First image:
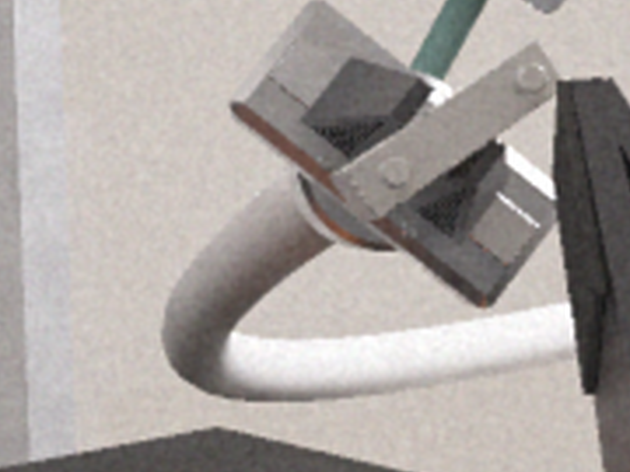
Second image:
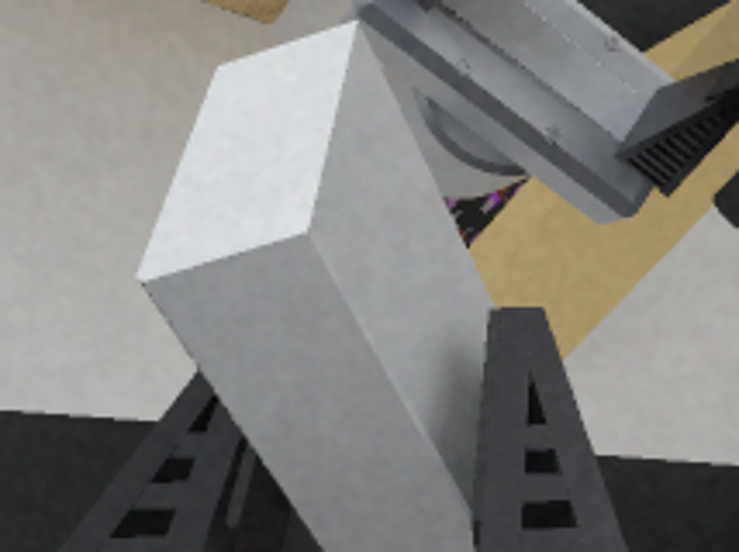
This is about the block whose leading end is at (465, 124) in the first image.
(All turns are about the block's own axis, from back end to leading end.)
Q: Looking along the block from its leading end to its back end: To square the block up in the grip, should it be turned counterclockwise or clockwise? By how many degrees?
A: counterclockwise, 17.2°
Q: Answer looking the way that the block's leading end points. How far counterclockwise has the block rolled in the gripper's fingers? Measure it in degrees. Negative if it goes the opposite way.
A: 17.2
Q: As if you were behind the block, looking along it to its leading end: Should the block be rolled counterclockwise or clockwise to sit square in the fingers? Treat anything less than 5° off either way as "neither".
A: clockwise
